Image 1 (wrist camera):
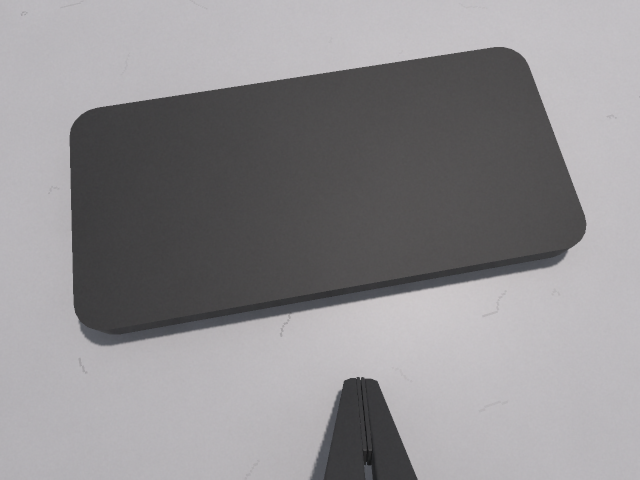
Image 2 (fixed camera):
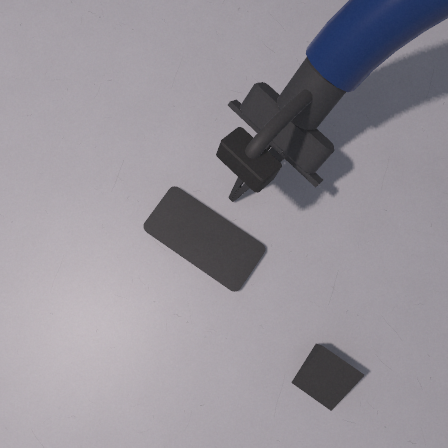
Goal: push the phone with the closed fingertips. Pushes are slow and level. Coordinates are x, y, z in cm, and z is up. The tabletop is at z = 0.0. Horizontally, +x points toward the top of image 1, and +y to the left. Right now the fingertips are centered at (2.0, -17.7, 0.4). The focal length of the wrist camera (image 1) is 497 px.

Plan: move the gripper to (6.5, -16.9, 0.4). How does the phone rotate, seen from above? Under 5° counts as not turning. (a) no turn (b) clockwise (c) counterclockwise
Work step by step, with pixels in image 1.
The push goes from (360, 384) to (324, 217).
In image 1, it goes mostly up.
The center of mass is at (319, 181).
The push's line passes through the center of mass.
Pushing up, through the center of mass, slides it with almost no turn.
Answer: a
